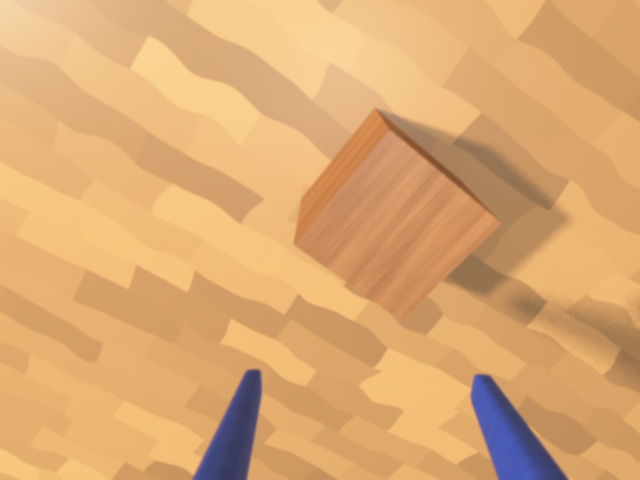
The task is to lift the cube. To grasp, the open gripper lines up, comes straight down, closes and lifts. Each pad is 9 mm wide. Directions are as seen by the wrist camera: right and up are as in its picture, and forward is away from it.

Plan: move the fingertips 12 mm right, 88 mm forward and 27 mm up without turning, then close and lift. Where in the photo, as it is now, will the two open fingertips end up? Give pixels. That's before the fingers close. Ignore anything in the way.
(316, 255) and (429, 257)

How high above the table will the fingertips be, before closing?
11 mm

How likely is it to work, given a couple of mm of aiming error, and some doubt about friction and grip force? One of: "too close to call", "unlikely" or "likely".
unlikely

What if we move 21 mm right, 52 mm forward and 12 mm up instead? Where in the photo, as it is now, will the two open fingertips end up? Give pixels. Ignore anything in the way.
(339, 301) and (480, 304)

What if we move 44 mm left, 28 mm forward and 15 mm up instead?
(124, 301) and (289, 304)

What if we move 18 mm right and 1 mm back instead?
(336, 382) and (548, 387)
